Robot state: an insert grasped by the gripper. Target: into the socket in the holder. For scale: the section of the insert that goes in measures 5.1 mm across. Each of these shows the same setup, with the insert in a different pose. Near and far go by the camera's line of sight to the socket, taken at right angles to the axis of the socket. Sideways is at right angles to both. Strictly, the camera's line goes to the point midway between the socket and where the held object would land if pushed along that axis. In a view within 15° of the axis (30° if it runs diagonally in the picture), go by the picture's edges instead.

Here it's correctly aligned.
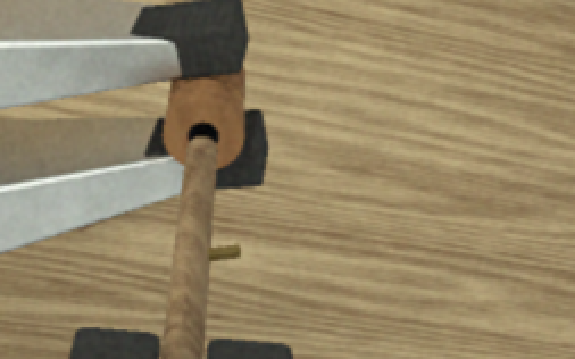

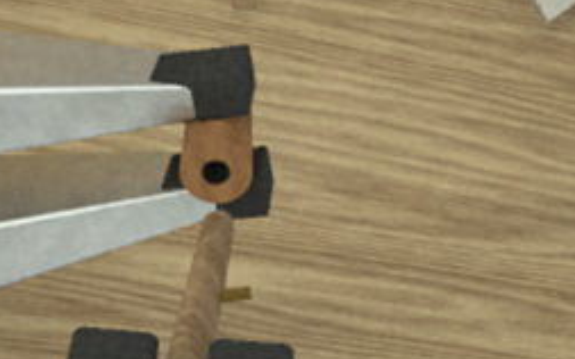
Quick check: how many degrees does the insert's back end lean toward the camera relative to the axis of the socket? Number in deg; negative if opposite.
13
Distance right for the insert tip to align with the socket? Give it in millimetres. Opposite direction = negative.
-1.2
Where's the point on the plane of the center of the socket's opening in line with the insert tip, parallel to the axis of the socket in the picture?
(222, 166)

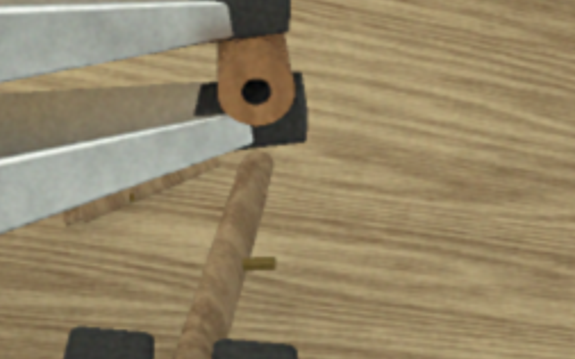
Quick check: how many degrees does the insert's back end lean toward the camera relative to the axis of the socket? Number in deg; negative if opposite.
2
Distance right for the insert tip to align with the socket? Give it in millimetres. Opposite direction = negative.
0.7
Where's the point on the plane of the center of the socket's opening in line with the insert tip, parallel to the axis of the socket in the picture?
(254, 115)

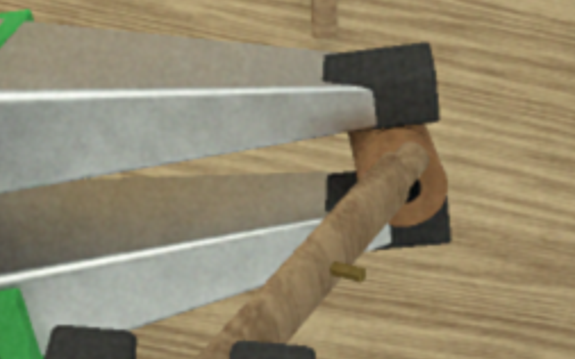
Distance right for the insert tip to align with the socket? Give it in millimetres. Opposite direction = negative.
-3.0
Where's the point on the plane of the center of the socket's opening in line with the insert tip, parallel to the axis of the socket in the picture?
(413, 151)

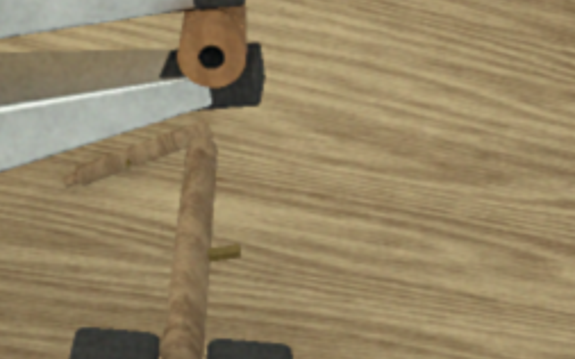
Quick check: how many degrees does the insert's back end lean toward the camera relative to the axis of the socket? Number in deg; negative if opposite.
0
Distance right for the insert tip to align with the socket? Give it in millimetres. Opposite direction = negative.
0.2
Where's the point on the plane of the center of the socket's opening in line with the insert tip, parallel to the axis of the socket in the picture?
(211, 51)
